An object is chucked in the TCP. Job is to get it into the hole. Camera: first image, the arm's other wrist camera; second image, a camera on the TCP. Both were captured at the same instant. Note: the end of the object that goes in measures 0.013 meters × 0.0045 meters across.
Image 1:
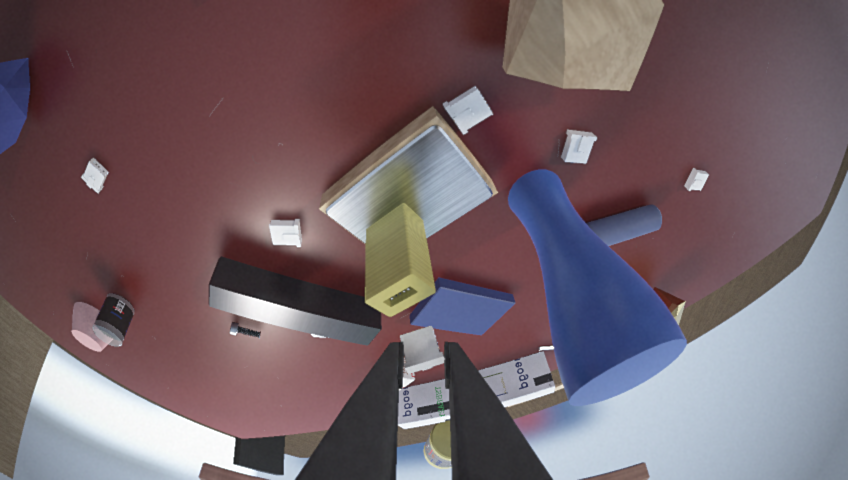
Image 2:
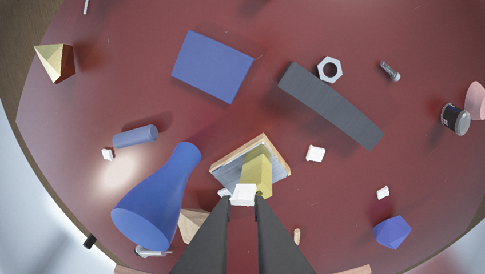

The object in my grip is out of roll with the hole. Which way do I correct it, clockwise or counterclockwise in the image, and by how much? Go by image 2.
Counterclockwise, by 25.4°.
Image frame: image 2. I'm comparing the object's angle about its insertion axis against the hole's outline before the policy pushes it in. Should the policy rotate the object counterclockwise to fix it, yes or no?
Yes.
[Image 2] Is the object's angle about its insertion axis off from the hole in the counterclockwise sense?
No.
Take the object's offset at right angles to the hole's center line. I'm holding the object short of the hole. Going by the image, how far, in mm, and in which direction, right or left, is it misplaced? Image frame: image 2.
6 mm, left
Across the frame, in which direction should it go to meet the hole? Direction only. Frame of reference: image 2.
right
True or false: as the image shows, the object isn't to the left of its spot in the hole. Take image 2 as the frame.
False
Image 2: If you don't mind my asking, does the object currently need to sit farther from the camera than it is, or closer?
farther
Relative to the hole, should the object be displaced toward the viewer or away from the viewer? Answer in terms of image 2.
Away from the viewer
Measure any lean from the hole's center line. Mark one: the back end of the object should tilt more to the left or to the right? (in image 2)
right
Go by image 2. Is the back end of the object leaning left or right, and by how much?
Left, 6.2°
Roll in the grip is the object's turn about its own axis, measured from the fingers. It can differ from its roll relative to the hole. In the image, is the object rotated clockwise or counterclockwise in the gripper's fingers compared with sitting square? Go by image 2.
counterclockwise
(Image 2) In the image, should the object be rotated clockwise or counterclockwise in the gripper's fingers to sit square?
clockwise
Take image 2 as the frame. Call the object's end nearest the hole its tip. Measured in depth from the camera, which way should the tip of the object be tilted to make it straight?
Away from the camera
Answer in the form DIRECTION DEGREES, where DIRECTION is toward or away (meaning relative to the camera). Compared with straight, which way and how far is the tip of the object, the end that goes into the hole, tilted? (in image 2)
toward 4.7
